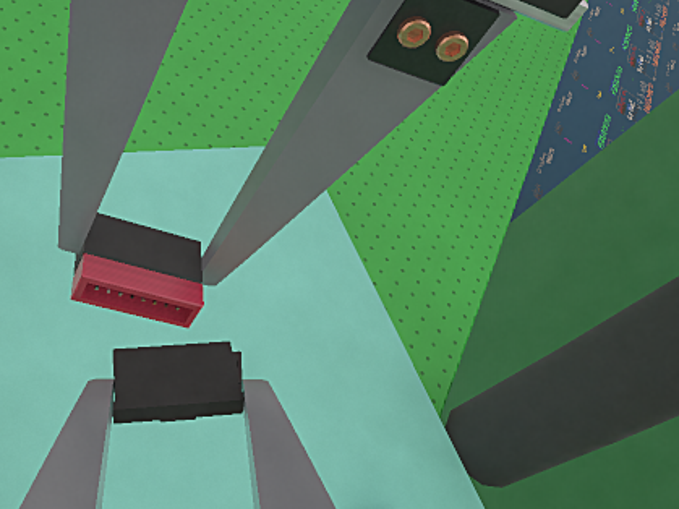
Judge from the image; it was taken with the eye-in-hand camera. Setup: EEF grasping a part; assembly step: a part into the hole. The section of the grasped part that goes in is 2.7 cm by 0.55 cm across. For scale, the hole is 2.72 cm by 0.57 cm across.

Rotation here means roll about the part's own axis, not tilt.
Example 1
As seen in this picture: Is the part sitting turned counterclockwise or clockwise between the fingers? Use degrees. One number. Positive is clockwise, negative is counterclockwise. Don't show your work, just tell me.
3
